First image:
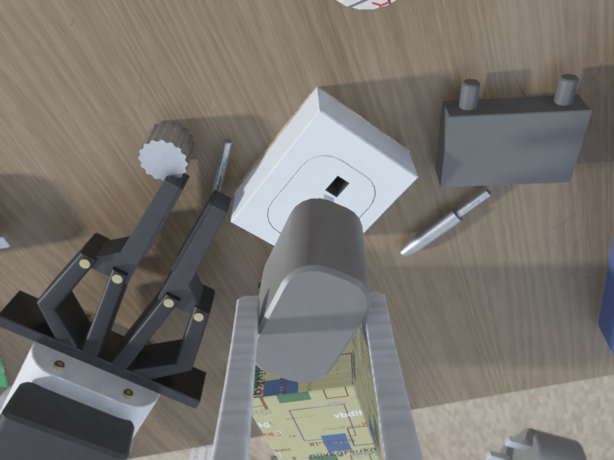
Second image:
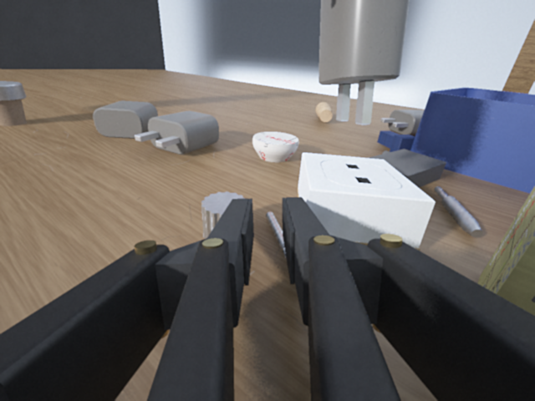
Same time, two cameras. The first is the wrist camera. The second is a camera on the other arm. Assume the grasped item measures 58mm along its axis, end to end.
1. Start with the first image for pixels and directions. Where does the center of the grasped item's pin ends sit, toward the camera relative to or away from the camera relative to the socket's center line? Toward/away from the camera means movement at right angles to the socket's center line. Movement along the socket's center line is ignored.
Toward

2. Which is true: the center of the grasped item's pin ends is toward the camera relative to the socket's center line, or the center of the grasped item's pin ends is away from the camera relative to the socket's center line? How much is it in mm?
6.5 mm toward

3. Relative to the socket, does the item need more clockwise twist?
Yes.

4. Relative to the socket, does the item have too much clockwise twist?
No.

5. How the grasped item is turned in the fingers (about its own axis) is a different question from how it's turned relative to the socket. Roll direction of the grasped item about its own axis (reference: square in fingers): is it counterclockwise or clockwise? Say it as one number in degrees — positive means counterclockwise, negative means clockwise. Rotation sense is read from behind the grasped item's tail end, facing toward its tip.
-26

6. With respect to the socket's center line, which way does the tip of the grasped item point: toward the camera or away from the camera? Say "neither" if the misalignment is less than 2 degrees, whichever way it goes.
Away

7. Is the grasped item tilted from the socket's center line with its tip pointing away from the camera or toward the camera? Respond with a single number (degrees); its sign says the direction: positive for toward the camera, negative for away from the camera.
-6

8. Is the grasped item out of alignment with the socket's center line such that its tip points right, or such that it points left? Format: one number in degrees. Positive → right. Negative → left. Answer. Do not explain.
+3

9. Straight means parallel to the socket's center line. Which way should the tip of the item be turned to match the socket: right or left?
Left

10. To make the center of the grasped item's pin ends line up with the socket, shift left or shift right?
Right

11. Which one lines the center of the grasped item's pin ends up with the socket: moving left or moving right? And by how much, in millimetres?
3.7 mm right
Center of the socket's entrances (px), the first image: [320, 205]
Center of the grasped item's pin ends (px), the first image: [312, 226]
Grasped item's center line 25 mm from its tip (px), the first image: [311, 263]
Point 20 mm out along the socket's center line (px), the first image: [323, 234]
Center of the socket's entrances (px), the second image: [357, 172]
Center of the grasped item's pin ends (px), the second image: [351, 122]
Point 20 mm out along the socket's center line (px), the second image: [366, 132]
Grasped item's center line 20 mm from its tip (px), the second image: [355, 75]
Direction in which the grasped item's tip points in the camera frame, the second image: [0.03, 0.93, 0.35]
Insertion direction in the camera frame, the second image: [-0.07, 0.91, 0.41]
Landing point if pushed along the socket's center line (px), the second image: [342, 170]
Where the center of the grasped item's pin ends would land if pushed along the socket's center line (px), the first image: [310, 192]
